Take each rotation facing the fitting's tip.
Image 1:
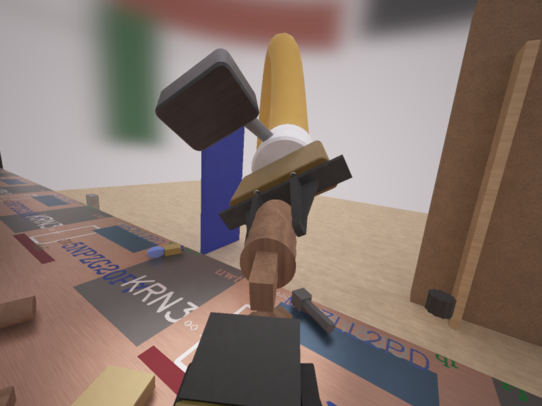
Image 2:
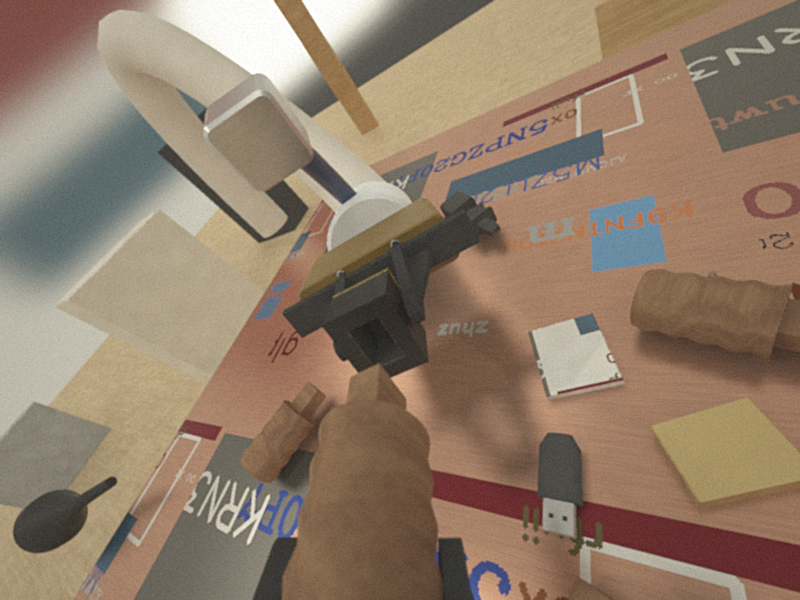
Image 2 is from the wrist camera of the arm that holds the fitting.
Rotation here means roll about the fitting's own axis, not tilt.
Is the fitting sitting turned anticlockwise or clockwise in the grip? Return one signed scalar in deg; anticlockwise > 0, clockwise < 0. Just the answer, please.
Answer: -29

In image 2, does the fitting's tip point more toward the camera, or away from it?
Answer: Away
